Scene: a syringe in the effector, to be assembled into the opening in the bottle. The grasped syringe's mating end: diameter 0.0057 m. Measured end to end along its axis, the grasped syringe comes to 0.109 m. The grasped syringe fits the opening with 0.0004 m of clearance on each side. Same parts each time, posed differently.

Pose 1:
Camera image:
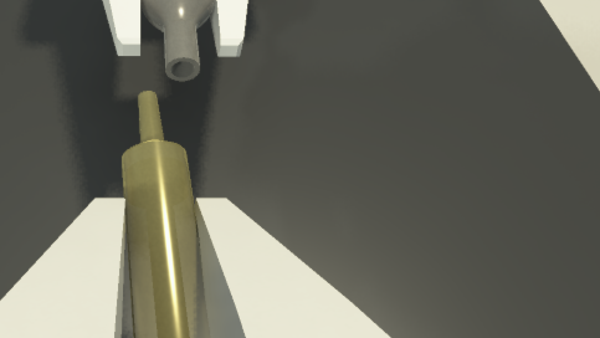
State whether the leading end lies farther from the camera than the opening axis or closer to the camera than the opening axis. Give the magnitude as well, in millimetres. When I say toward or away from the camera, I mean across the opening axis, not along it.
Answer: 3.5 mm closer

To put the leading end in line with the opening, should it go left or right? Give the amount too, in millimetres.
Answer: 9.4 mm right

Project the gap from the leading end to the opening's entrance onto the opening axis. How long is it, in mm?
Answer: 11.9 mm

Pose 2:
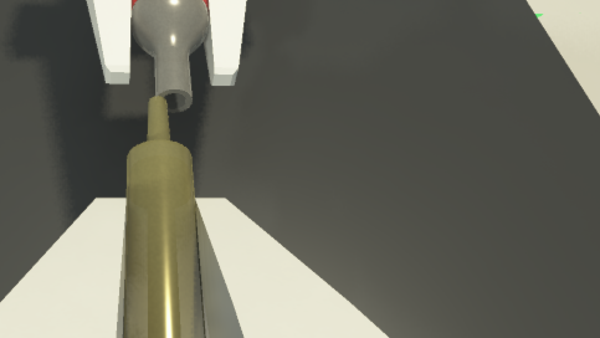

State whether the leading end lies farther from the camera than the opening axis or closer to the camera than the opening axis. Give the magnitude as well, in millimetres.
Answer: 0.2 mm closer

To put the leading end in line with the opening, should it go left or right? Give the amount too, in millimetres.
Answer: 4.1 mm right

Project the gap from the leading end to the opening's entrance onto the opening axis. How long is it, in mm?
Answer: 0.2 mm

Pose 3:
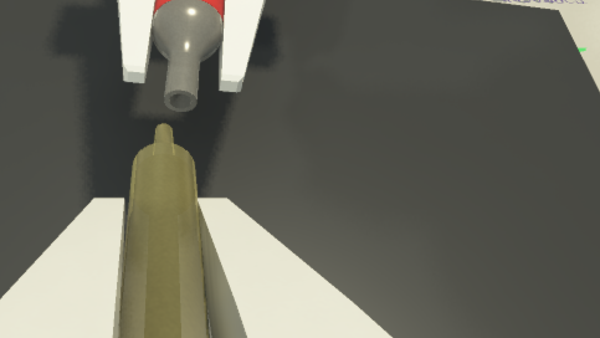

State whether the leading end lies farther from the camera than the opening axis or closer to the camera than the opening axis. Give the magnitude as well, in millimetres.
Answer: 0.1 mm closer

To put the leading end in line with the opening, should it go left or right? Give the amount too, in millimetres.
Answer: 3.6 mm right

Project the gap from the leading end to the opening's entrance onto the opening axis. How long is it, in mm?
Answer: 11.1 mm

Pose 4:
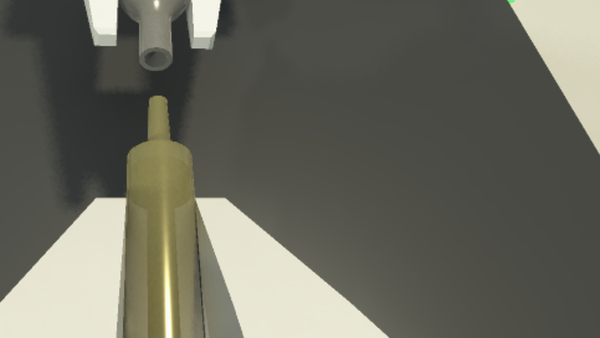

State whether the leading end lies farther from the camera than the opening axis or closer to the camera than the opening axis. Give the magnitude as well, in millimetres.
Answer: 2.3 mm closer

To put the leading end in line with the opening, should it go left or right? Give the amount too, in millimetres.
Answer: 0.3 mm left

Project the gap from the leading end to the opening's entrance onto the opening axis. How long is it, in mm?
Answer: 17.2 mm

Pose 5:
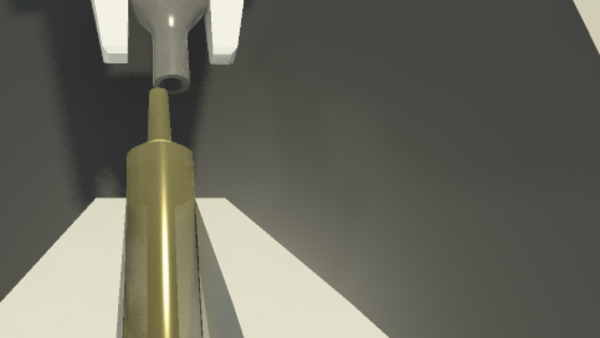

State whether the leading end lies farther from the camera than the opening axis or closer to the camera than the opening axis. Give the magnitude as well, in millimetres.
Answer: 2.1 mm closer

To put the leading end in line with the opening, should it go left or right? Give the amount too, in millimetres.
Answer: 3.3 mm right

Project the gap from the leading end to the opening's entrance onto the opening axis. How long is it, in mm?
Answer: 3.6 mm

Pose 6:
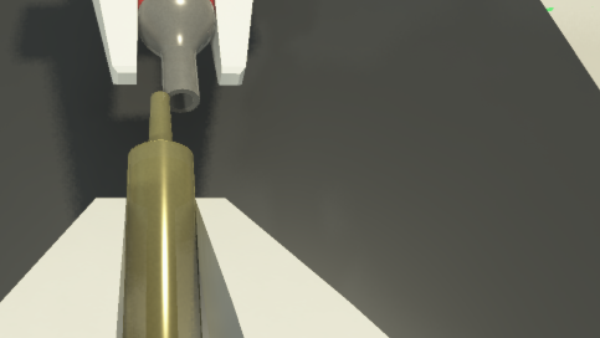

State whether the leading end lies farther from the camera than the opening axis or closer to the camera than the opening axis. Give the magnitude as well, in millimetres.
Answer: 2.5 mm closer

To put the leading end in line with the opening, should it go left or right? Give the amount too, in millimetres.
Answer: 5.3 mm right

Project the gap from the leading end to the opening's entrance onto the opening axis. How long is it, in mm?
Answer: 0.3 mm

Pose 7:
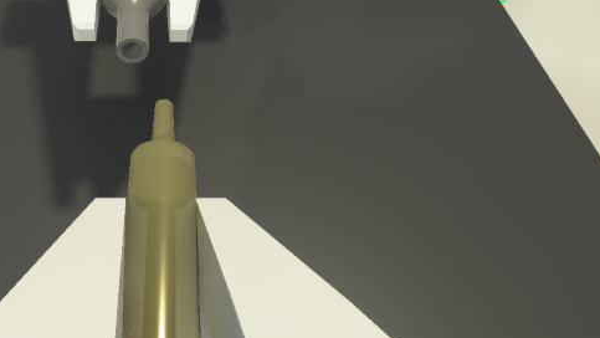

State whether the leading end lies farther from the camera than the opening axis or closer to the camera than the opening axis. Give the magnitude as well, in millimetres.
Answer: 0.1 mm closer

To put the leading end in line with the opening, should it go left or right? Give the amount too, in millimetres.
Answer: 8.4 mm left

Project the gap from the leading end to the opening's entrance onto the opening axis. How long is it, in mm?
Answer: 21.2 mm
